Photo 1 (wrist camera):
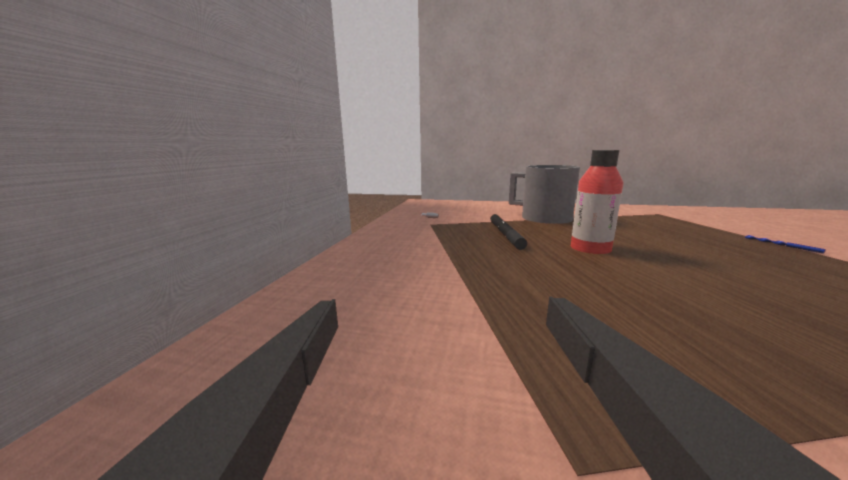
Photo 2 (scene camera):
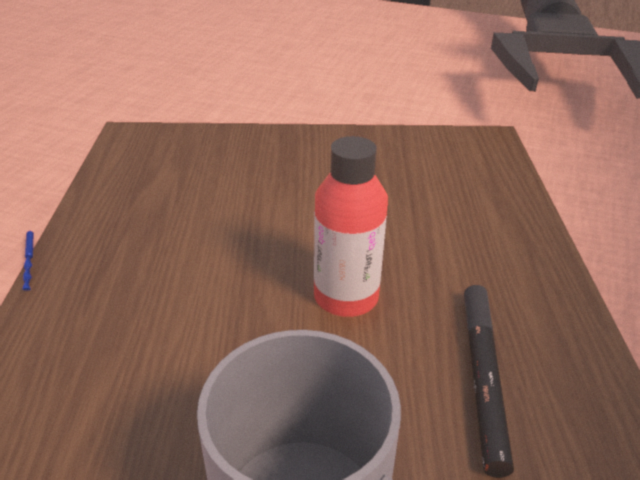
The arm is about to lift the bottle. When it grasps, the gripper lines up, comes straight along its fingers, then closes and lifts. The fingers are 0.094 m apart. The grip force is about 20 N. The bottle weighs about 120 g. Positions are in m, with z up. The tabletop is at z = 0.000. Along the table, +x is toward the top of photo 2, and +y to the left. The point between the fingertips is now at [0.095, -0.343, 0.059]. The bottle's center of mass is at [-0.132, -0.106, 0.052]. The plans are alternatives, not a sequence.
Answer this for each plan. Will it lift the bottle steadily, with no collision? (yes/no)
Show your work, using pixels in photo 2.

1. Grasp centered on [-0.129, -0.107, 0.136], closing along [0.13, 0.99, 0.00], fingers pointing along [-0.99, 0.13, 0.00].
Open fingertips: [278, 117] and [435, 128]
Their height above the table: 0.136 m
Way in: clear.
Between the pads: nothing. They close 0.008 m to the side of it.
Answer: no

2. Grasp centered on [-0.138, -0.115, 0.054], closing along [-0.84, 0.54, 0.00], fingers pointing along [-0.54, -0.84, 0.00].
Open fingertips: [325, 279] and [395, 207]
Their height above the table: 0.054 m
Way in: clear.
The fingers overlap it by 0.034 m from their tips.
Width at the pads: 0.046 m
Once gripped, the pads press on it head-on.
Weight: about 120 g
Center of mass: [349, 236]
The pads can hold that.
Answer: yes

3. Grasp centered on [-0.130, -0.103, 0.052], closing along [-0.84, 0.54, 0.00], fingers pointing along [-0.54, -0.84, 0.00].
Open fingertips: [305, 272] and [376, 202]
Their height above the table: 0.052 m
Way in: clear.
The fingers overlap it by 0.019 m from their tips.
Width at the pads: 0.045 m
Once gripped, the pads press on it about 10° from head-on.
Weight: about 120 g
Center of mass: [349, 236]
The pads can hold that.
Answer: yes

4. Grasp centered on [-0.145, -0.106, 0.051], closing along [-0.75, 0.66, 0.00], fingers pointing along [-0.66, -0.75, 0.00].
Open fingertips: [301, 284] and [391, 218]
Their height above the table: 0.051 m
Way in: clear.
The fingers overlap it by 0.032 m from their tips.
Width at the pads: 0.046 m
Once gripped, the pads press on it head-on.
Weight: about 120 g
Center of mass: [349, 236]
The pads can hold that.
Answer: yes
